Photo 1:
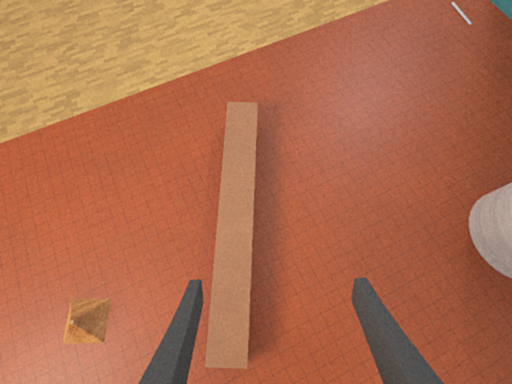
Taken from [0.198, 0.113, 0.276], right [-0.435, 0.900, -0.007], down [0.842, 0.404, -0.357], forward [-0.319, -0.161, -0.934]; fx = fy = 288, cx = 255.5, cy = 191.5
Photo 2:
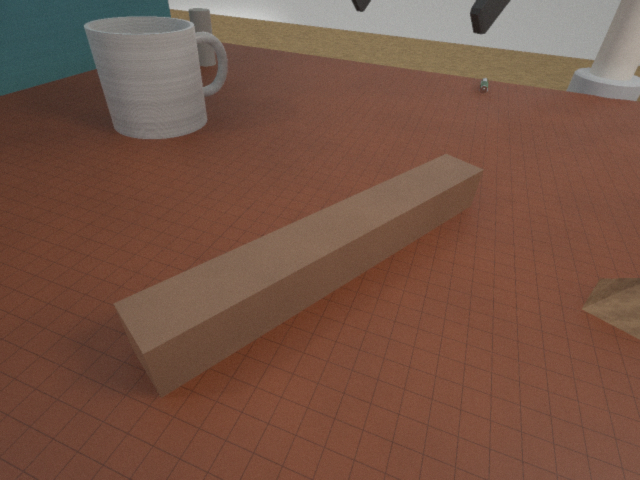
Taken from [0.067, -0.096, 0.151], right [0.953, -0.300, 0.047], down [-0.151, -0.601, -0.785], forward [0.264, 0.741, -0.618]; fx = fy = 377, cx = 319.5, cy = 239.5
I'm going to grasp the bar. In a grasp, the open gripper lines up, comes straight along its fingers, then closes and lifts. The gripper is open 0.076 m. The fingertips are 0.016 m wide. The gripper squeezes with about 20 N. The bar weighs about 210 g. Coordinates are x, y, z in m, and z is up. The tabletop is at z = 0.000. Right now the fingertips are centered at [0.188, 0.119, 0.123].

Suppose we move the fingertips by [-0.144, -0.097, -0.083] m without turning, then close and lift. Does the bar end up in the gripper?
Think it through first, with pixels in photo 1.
Open fingertips: [204, 109] and [280, 108]
Their height above the table: 0.040 m
Way in: clear.
Between the pads: nothing. They close 0.006 m to the side of it.
Answer: No.
